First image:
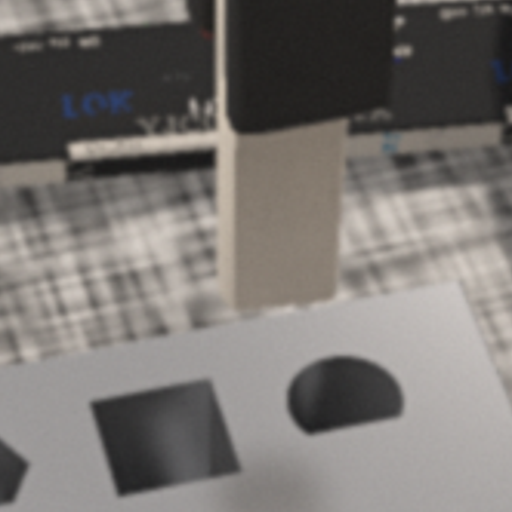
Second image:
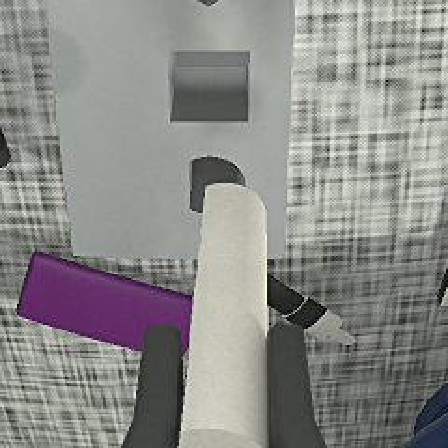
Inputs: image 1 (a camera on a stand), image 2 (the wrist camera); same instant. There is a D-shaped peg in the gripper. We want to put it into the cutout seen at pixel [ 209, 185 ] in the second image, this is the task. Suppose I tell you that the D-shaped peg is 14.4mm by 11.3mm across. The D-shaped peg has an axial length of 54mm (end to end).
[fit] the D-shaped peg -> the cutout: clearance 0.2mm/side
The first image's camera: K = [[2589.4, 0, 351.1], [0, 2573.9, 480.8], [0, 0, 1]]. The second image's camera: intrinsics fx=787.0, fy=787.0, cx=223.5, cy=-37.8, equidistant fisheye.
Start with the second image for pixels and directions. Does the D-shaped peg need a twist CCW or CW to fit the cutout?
It needs a 6° twist CCW.
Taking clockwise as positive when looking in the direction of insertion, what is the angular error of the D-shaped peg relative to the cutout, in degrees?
6°
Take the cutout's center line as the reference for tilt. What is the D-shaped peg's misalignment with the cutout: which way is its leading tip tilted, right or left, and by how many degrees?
Right, 2 degrees
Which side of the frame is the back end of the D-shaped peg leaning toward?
Left
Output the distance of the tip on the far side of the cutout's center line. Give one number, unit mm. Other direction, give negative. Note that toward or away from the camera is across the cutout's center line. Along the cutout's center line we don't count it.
-8
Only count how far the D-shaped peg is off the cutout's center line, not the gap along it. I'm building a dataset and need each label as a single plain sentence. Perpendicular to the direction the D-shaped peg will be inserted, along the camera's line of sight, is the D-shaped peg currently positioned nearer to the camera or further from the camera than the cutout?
It is positioned nearer to the camera.
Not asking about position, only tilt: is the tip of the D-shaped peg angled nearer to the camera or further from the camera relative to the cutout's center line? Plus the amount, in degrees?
further, 1°
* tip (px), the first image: (277, 279)
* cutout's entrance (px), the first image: (345, 400)
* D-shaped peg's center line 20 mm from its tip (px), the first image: (281, 166)
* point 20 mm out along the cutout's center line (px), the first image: (352, 294)
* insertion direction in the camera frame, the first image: [-0.04, 0.61, 0.79]
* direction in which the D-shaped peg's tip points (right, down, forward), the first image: [-0.04, 0.58, 0.82]
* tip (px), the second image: (225, 215)
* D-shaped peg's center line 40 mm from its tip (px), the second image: (215, 381)
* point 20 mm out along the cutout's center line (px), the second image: (208, 246)
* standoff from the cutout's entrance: 21 mm
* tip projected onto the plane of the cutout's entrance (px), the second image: (225, 152)
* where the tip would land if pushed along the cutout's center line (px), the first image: (273, 394)
